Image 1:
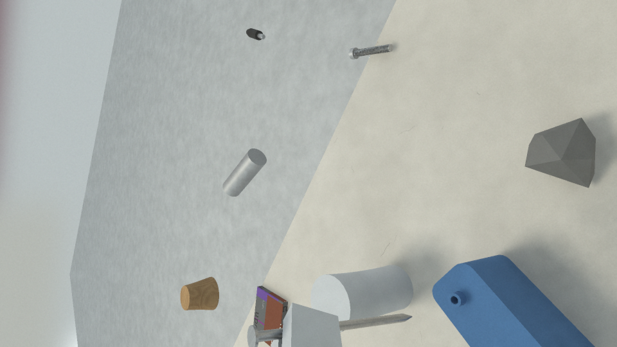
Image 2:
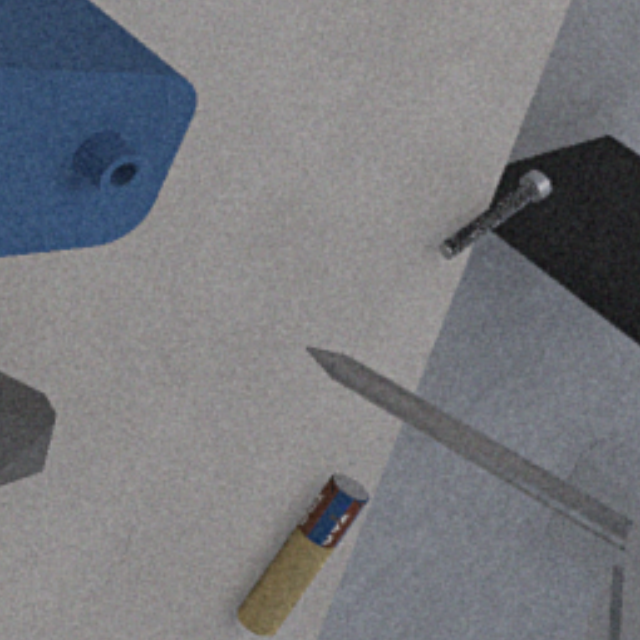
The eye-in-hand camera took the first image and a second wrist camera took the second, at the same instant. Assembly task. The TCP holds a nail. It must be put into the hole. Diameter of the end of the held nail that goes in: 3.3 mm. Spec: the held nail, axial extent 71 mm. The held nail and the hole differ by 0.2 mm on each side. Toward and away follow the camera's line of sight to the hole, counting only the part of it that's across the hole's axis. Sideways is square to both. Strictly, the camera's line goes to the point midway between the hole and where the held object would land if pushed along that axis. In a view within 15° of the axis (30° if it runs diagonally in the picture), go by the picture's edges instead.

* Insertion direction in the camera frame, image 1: [0.75, 0.06, 0.66]
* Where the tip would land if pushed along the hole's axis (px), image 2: [120, 178]

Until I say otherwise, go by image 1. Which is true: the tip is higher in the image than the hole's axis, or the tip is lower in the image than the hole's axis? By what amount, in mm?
0.3 mm lower

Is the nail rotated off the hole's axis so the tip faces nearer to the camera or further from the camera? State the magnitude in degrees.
8 deg nearer

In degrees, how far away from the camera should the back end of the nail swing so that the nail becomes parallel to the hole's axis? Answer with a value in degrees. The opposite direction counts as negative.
-8
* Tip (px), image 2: [307, 348]
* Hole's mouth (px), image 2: [124, 176]
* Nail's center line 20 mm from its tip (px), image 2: [446, 429]
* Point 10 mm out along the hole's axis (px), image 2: [170, 217]
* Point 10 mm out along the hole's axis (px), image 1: [443, 304]

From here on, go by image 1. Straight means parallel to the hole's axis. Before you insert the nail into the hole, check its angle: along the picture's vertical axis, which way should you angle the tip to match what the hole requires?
Up

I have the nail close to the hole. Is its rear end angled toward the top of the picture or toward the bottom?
Top
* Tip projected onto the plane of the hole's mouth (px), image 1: [455, 300]

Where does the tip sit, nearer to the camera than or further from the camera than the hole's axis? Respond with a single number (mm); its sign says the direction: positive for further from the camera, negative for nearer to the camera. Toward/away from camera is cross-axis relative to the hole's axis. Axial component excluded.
-0.5
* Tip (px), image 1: [411, 316]
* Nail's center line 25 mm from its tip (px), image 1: [365, 322]
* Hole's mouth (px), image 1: [454, 300]
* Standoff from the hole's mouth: 37.9 mm
